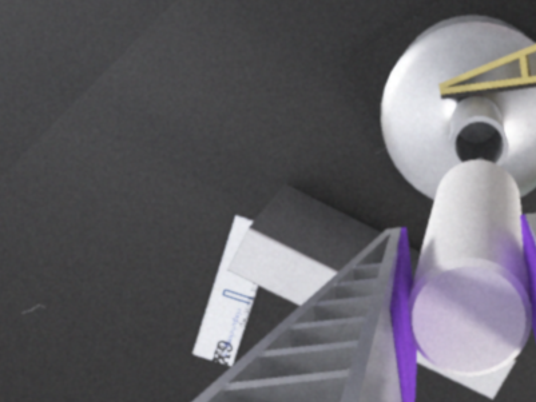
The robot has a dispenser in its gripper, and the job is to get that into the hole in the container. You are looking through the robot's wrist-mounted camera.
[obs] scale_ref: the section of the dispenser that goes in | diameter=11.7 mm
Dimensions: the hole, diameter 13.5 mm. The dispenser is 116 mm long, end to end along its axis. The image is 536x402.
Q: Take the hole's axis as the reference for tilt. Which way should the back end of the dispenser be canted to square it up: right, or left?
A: It should be canted right.

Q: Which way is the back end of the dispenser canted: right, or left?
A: It's canted left.

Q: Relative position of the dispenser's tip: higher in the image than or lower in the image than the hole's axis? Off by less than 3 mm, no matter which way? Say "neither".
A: Lower

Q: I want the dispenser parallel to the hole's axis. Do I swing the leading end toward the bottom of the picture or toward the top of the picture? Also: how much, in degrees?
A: 0°

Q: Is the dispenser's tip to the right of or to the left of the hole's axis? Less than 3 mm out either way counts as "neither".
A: neither
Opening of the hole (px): (479, 145)
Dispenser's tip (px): (481, 162)
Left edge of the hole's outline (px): (454, 145)
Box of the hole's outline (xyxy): [455, 121, 503, 169]
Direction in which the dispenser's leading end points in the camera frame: [-0.01, -0.25, 0.97]
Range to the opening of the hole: 24.6 cm
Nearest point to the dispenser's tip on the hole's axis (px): (479, 146)
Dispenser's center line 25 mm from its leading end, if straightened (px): (483, 182)
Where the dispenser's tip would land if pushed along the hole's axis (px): (480, 160)
